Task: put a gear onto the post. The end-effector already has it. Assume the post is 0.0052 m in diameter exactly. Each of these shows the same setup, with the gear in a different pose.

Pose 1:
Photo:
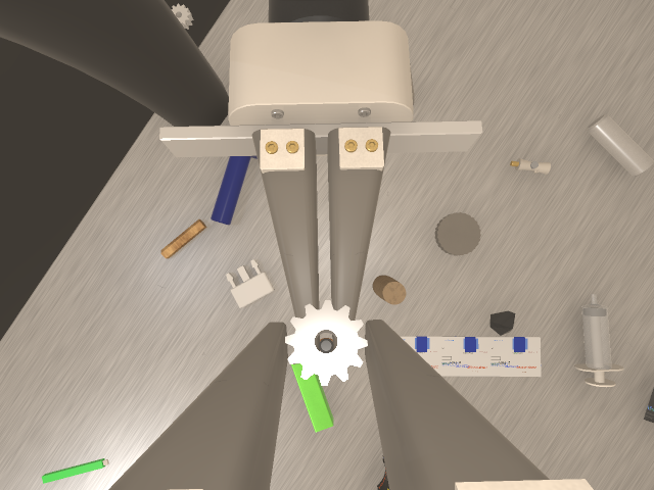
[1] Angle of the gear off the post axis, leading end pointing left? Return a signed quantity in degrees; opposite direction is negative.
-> 0
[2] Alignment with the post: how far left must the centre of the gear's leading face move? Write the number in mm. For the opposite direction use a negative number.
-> 0.0
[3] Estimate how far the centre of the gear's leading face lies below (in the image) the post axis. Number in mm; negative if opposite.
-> 0.0
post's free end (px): (326, 345)

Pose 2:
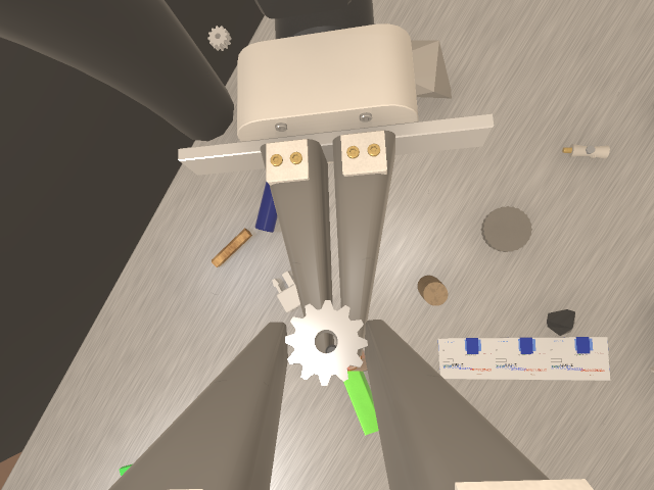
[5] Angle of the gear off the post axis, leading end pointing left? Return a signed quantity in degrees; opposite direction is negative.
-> 9
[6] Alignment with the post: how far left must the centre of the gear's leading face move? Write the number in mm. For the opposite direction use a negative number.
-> 0.2
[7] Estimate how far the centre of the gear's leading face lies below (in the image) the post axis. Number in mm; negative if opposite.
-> -2.0
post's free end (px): (332, 352)

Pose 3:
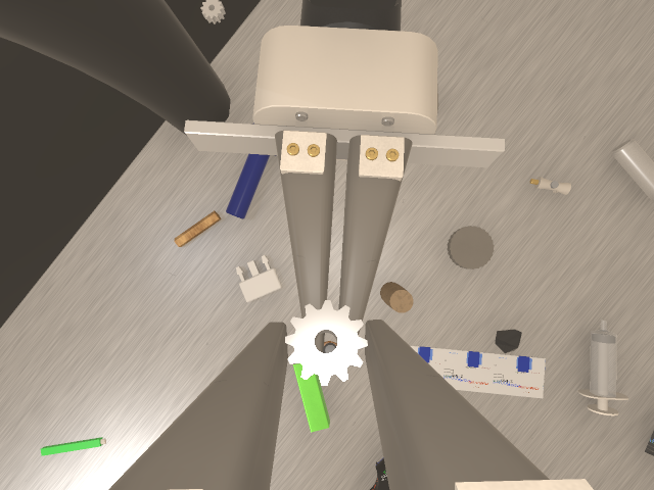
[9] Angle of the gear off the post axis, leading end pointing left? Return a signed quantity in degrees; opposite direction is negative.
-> 0
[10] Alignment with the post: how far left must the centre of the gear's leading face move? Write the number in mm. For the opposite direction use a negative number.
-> -1.4
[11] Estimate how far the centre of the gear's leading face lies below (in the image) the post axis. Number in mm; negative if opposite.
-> -1.4
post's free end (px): (330, 350)
